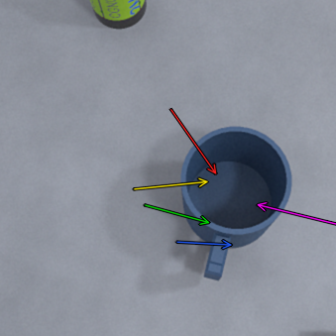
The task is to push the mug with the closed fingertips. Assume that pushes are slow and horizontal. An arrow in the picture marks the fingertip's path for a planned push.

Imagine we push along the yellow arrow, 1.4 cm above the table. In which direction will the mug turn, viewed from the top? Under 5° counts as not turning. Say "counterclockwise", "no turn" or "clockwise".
clockwise
